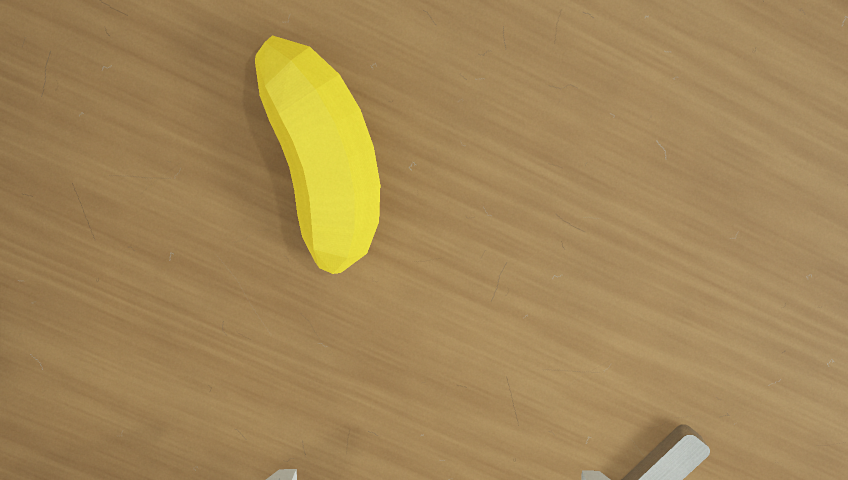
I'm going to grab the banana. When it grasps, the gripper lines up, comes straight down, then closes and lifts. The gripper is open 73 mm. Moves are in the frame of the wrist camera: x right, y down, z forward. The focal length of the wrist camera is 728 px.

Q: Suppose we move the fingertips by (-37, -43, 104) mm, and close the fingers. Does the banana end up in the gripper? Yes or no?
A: No

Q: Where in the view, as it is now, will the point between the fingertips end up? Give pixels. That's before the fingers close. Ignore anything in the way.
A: (340, 286)

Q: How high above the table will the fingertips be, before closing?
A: 13 mm
